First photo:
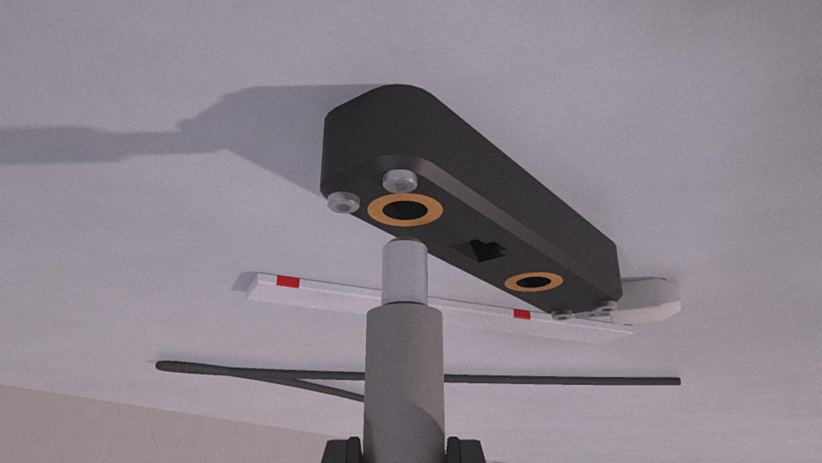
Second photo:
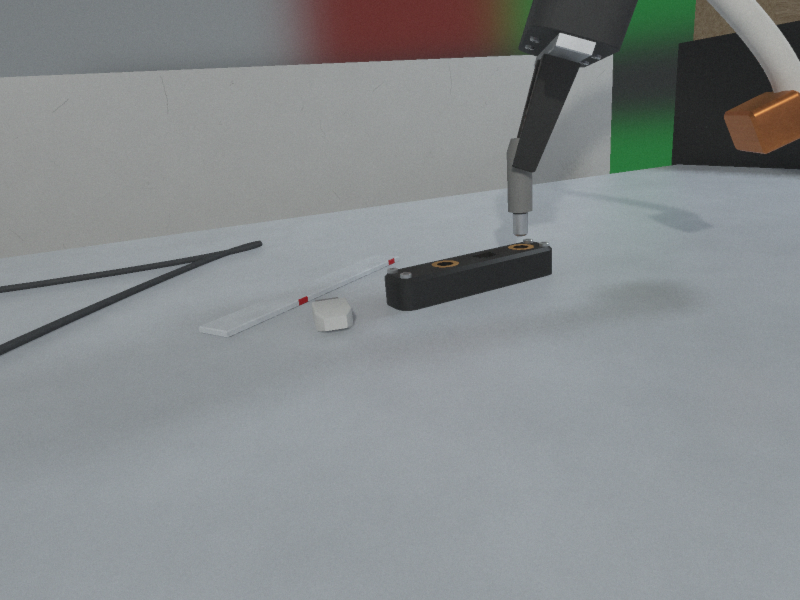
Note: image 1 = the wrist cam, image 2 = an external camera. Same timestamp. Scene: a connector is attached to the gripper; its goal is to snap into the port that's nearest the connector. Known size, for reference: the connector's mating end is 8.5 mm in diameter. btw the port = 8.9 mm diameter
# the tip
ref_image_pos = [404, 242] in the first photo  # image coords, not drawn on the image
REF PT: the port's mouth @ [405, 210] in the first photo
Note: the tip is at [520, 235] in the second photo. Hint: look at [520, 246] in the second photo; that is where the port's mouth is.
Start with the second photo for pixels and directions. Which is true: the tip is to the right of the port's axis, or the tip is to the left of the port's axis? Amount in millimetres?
0 mm

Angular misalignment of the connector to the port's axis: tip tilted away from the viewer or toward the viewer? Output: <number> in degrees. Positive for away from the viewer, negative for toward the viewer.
0
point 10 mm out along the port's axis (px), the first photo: [404, 258]
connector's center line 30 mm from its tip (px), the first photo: [404, 406]
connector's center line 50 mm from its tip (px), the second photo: [519, 145]
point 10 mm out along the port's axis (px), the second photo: [520, 229]
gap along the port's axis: 7 mm
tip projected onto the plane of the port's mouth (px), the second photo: [520, 246]
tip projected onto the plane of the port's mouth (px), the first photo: [405, 210]
